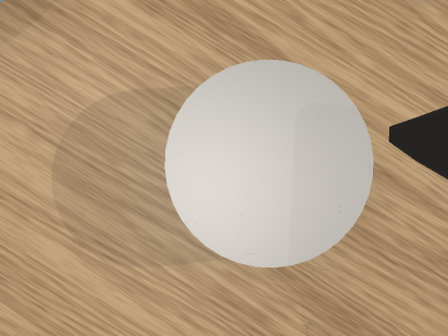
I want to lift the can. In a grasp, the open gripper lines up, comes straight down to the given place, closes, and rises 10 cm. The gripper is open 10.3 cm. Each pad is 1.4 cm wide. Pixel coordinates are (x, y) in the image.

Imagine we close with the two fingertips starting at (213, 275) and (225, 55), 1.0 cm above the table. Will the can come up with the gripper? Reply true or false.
true
